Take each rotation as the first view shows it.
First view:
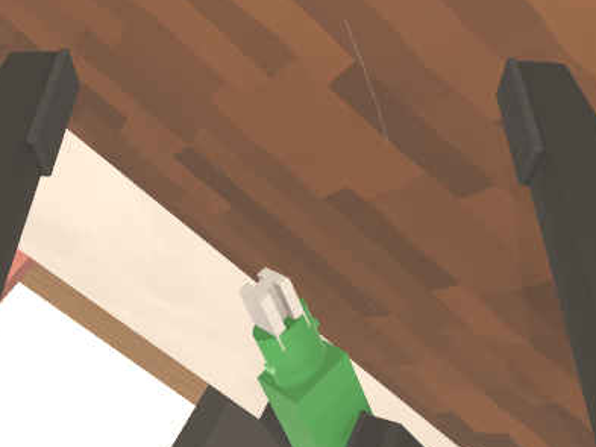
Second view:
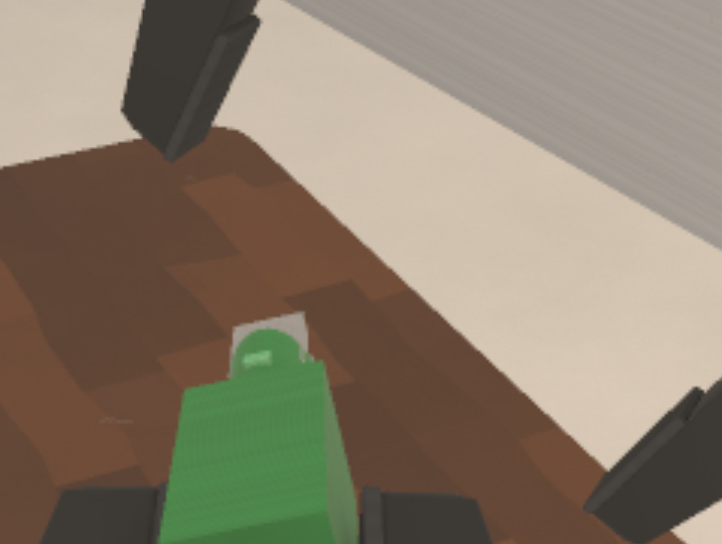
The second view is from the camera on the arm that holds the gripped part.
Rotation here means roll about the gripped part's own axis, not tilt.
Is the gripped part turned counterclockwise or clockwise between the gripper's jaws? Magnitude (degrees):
14° clockwise
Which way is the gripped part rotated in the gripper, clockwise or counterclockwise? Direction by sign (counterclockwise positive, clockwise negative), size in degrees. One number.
-14
